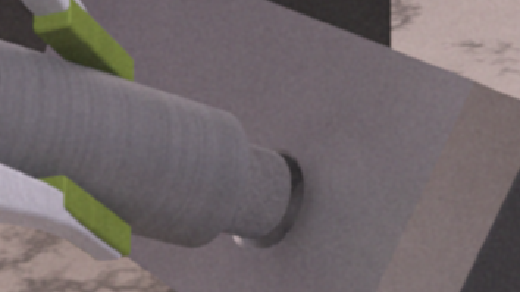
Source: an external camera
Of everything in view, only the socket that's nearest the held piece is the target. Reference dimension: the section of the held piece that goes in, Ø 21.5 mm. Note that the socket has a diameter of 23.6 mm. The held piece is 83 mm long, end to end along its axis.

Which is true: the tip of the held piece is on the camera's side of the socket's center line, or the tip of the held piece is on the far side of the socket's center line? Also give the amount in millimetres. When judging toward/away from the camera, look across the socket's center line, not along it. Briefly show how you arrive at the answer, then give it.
Tip at x=261, y=195, socket at x=264, y=199
Gap along the axis ≈ 4.3 mm
Pushed straight in, it lands at x=274, y=199
Its miss has a component of 9.3 px towards the camera
Scale that way ≈ 2.81 px/mm
Offset = 9.3 / 2.81 = 3.3 mm
Answer: camera's side, 3.3 mm
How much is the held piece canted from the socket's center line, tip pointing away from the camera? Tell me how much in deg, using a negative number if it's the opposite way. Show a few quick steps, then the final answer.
If it were straight, the held piece would be seen about 48° from end-on
It's seen about 52° from end-on
Its tail end leans 52 - 48 = 4° away from the camera, so its tip points towards the camera
Answer: -4
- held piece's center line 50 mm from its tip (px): x=88, y=146
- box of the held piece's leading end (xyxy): [233, 153, 291, 238]
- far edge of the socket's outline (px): x=234, y=189
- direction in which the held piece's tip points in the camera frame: [0.84, 0.15, 0.53]
